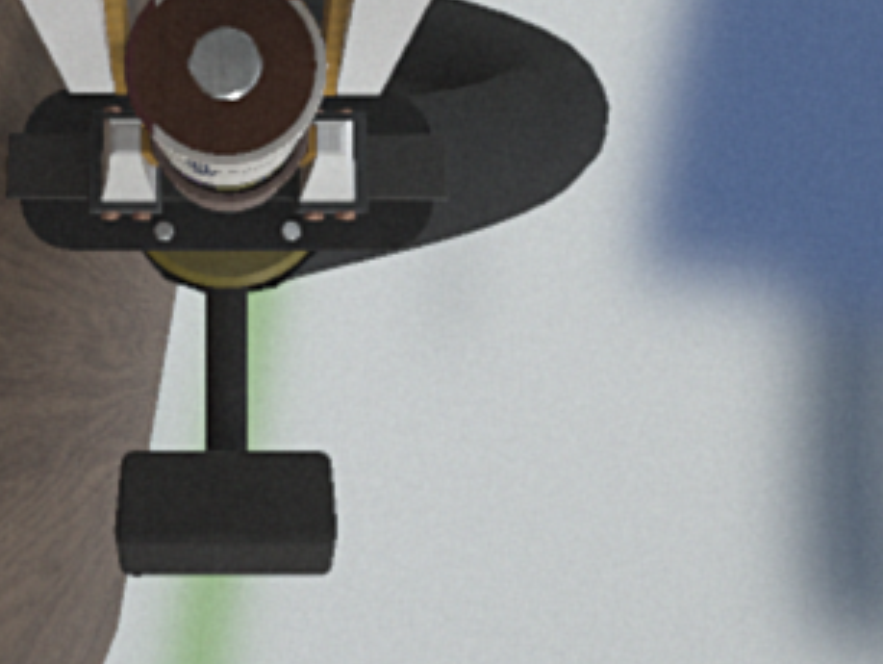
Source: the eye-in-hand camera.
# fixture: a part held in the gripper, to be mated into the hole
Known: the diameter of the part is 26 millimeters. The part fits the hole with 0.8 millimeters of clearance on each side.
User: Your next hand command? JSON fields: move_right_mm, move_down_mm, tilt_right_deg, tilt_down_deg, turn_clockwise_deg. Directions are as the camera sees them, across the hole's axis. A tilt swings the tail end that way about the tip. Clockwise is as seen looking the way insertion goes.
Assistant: {"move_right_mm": 0.5, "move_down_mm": -0.5, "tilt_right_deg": 0, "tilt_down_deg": 0, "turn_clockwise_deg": 0}
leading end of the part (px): x=226, y=117
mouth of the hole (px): x=228, y=122
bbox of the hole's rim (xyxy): [157, 52, 300, 193]
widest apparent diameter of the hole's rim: 144 px
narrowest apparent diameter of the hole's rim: 142 px
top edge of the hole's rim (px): x=229, y=51
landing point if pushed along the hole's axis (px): x=226, y=124
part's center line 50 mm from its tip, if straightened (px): x=227, y=63
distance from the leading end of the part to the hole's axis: 1 mm
